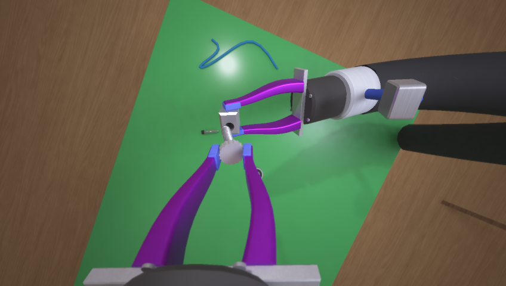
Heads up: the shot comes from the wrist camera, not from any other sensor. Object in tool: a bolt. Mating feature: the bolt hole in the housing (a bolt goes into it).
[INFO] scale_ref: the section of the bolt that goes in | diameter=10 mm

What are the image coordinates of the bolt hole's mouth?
[229, 126]
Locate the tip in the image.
[225, 129]
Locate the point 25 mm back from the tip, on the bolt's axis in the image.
[228, 139]
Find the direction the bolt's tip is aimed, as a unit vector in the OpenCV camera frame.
[-0.24, -0.49, 0.84]
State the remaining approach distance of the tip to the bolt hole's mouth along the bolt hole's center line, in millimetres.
Can't tell exactly from this far: about 0 to 15 mm. A closer look would help.
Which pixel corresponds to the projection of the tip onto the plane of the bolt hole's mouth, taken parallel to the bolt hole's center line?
[226, 126]
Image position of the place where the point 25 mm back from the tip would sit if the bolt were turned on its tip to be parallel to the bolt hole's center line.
[223, 140]
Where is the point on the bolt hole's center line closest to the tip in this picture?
[229, 129]
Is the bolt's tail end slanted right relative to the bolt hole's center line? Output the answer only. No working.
Yes
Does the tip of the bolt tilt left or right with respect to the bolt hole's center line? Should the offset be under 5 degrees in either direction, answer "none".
Left
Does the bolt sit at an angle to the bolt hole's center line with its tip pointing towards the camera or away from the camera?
Away
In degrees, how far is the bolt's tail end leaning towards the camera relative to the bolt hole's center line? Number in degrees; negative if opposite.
+3.5
